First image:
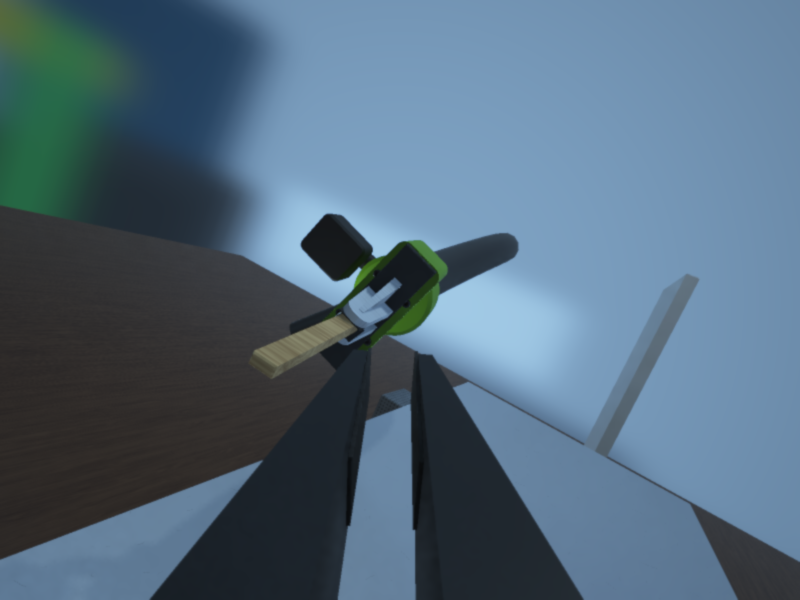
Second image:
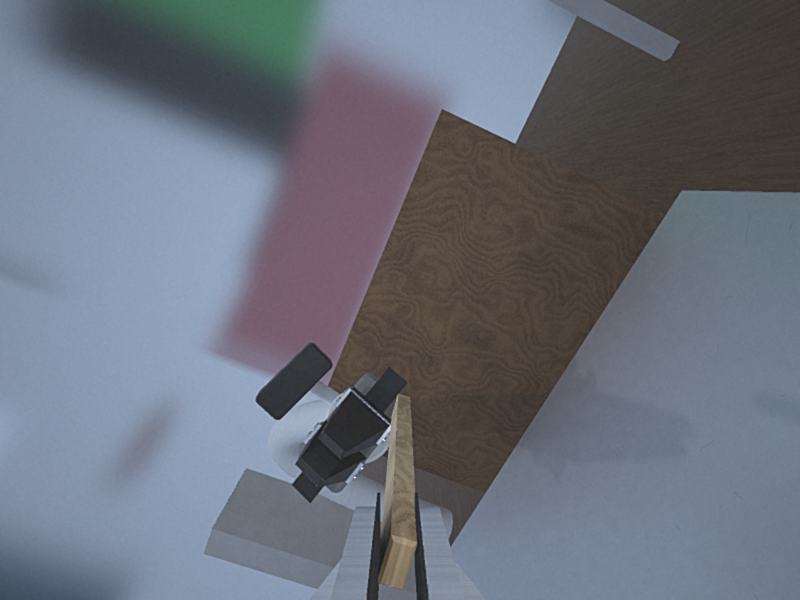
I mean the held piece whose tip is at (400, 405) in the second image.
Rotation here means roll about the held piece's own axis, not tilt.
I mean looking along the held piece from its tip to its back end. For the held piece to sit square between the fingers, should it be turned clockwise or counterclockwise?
clockwise
